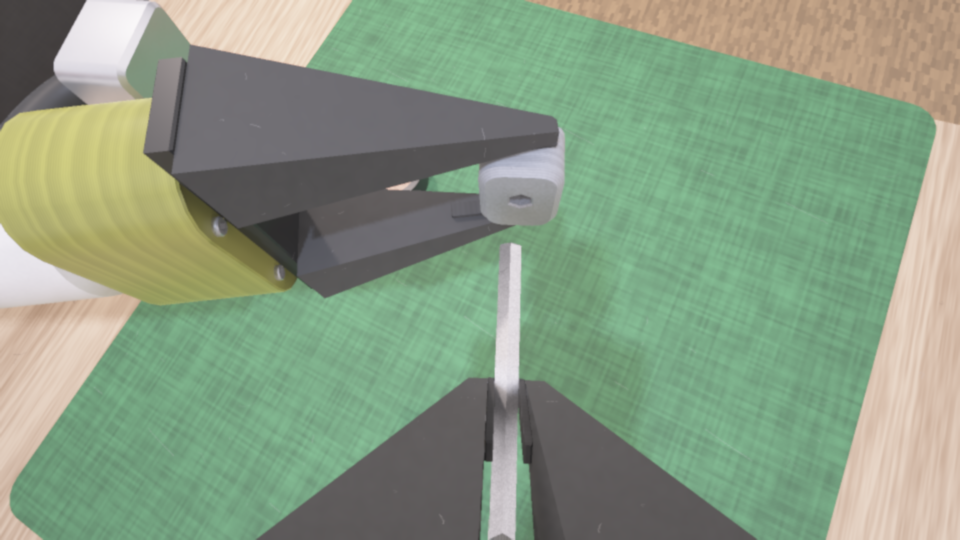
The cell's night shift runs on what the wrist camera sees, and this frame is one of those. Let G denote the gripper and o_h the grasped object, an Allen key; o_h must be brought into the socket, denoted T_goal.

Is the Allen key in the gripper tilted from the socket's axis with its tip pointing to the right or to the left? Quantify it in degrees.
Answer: left, 1 degree
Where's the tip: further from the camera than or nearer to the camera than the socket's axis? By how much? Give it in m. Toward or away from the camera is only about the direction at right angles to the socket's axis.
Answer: further, 0.0034 m
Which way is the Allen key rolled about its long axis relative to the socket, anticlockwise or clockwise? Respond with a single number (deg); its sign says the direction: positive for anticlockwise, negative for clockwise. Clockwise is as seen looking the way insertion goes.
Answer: -1
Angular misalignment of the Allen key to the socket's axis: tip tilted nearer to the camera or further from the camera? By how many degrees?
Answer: 0 degrees
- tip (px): [510, 246]
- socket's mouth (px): [520, 201]
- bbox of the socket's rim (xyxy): [509, 195, 531, 207]
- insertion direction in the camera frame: [0.07, -0.94, 0.34]
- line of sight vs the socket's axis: 62 degrees
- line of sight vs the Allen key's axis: 68 degrees
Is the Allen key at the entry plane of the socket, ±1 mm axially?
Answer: no
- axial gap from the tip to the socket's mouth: 0.0125 m
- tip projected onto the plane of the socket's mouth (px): [512, 206]
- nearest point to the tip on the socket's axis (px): [518, 242]
